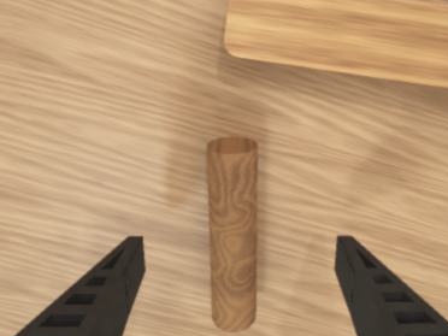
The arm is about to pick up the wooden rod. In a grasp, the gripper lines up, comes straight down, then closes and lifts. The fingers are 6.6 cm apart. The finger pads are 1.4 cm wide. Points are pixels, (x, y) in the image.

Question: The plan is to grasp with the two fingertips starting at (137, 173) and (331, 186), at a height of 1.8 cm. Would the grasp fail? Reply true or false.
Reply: true
